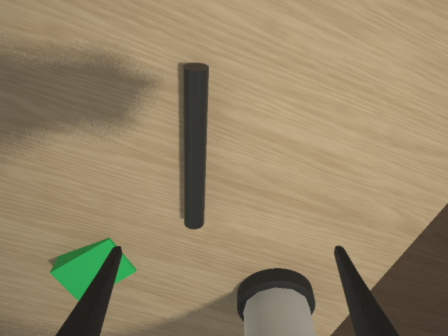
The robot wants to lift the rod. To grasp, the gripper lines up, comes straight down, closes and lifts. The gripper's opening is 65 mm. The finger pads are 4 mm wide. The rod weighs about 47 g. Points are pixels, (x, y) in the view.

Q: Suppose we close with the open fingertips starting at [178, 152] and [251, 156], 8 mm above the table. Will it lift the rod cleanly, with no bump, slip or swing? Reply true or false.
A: true
